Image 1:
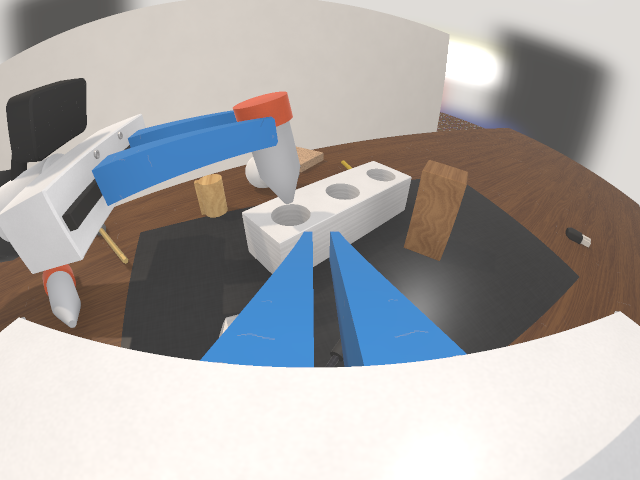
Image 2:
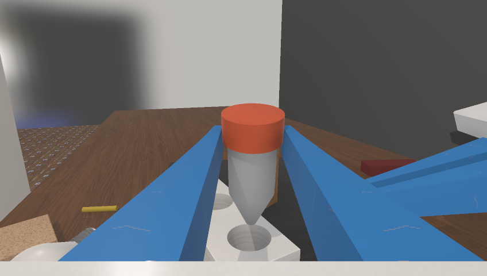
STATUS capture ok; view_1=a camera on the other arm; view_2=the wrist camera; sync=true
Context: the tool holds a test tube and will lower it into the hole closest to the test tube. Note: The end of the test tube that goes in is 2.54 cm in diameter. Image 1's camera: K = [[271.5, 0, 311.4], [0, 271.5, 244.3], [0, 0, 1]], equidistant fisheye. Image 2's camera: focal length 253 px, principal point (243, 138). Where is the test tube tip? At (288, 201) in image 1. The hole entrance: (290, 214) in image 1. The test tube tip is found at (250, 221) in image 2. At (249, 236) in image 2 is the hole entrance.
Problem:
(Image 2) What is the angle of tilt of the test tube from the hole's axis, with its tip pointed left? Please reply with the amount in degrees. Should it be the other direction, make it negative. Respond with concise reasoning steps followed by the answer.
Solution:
Tip at (250, 221)
50 mm back along its center line: (252, 146)
If it were straight, that would be at (251, 139)
The difference has a component of 0.7 px right
At about 1.89 px/mm, that's 0.7 / 1.89 = 0.4 mm
Its top leans asin(0.4 / 50) = 0° that way
=> 0
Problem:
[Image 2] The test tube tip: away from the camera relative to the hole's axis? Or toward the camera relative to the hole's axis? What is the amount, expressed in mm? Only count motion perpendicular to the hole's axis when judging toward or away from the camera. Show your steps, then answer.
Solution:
Image 2: tip at (250, 221), hole at (249, 236)
Image 1: tip at (288, 201), hole at (290, 214)
Let g be the gap along the axis, d the offset away from image 2's camera, and s the offset to the right in image 2
s ≈ 1.0 mm
In image 2 it looks 8.5 mm out along the axis: 0.82 g + 0.58 d = 8.5
In image 1 it looks -0.9 mm across the axis (right is positive): 1.0 d + 0.09 s = -0.9
Solving: g = 11.1 mm, d = -1.0 mm
=> toward, 1.0 mm
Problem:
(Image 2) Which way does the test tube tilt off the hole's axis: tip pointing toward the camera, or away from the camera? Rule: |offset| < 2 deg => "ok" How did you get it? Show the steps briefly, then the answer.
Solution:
Tip at (250, 221)
50 mm back along its center line: (252, 146)
If it were straight, that would be at (251, 139)
The difference has a component of 4.9 px toward the camera
At about 0.49 px/mm, that's 4.9 / 0.49 = 10.0 mm
Its top leans asin(10.0 / 50) = 12° that way, so its tip points away from the camera
=> away
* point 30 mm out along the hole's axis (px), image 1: (288, 174)
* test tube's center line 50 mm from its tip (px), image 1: (268, 129)
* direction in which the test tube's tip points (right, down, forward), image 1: [0.19, 0.73, 0.66]
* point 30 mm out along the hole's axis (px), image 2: (249, 191)
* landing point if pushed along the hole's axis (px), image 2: (250, 237)
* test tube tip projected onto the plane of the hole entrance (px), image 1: (289, 215)
